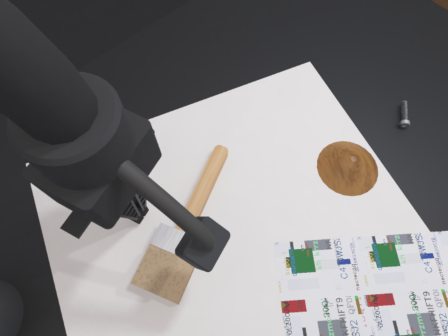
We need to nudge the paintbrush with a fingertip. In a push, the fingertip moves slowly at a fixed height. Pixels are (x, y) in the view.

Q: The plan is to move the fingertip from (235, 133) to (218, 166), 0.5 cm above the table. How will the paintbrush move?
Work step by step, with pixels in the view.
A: In the view, it goes mostly down.
The center of mass is at (183, 232).
The push's line passes through the center of mass.
Pushing down, through the center of mass, slides it with almost no turn.
Answer: It slides along with almost no turn.
